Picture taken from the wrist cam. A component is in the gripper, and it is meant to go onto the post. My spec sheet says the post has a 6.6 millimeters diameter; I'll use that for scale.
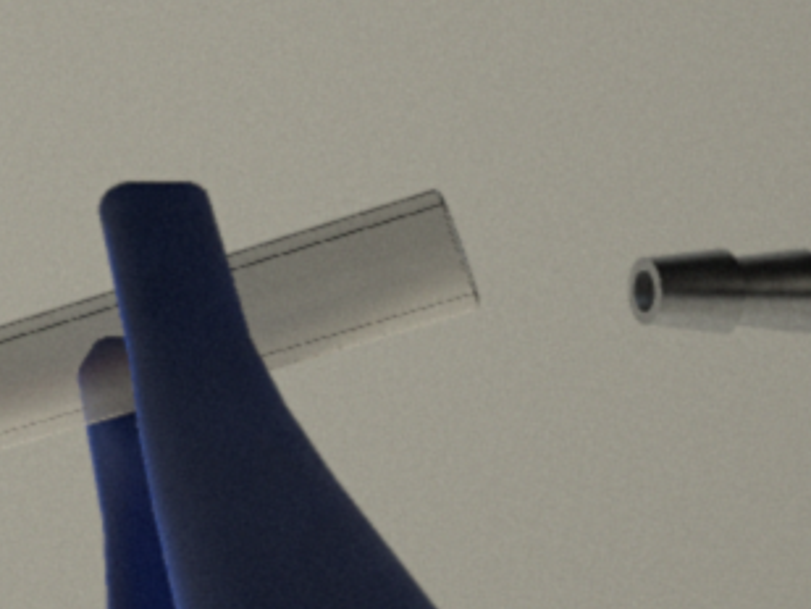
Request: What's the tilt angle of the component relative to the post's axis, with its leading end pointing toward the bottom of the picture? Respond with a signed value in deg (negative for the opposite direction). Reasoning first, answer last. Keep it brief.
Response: Leading end at [459, 247]
30 mm back along its center line: [73, 365]
If it were straight, that would be at [52, 247]
The difference has a component of 120.1 px toward the bottom of the picture
At about 13.16 px/mm, that's 120.1 / 13.16 = 9.1 mm
Its tail end leans asin(9.1 / 30) = 18° that way, so its leading end points toward the top of the picture
So: -18

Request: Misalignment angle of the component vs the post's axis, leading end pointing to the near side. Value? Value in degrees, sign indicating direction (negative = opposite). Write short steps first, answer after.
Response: If it were straight, the component would be seen about 69° from end-on
It's seen about 87° from end-on
Its tail end leans 87 - 69 = 18° to the far side, so its leading end points to the near side
So: 18

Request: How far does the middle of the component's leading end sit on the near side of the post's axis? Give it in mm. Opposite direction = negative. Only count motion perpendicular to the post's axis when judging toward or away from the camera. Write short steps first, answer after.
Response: Leading end at [459, 247], post at [644, 291]
Gap along the axis ≈ 16.2 mm
Pushed straight on, it lands at [679, 247]
Its miss has a component of 36.6 px to the near side
Scale that way ≈ 6.62 px/mm
Offset = 36.6 / 6.62 = 5.5 mm
So: 5.5

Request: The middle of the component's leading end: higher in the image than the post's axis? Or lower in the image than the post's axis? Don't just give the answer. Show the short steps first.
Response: Leading end at [459, 247], post at [644, 291]
Gap along the axis ≈ 16.2 mm
Pushed straight on, it lands at [679, 247]
Its miss has a component of 43.2 px toward the top of the picture
Scale that way ≈ 13.31 px/mm
Offset = 43.2 / 13.31 = 3.2 mm
So: Higher
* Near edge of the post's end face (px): [660, 291]
